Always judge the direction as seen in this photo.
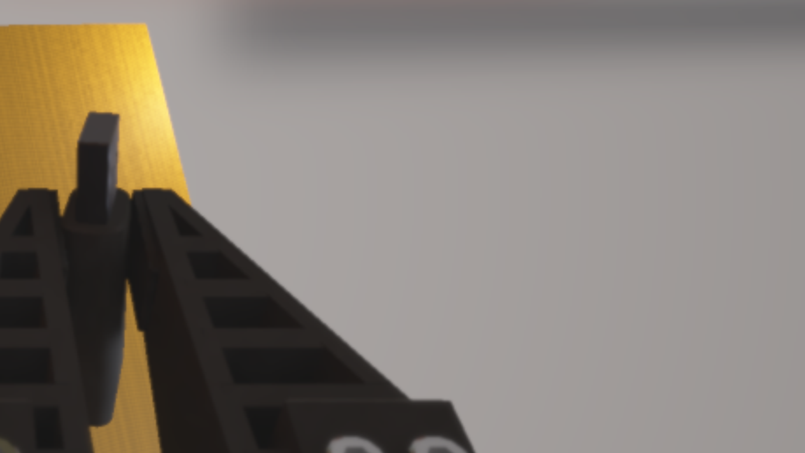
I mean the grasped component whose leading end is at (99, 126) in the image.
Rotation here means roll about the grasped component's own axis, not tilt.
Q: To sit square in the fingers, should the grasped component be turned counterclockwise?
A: yes

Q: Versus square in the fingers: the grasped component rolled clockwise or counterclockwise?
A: clockwise
